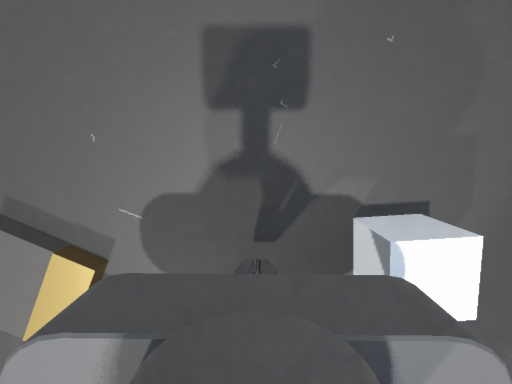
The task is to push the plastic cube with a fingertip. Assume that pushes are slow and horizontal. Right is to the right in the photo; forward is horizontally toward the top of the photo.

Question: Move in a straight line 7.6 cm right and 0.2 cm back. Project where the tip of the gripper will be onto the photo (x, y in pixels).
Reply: (383, 265)

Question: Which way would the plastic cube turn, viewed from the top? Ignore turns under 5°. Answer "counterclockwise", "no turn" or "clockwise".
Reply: counterclockwise
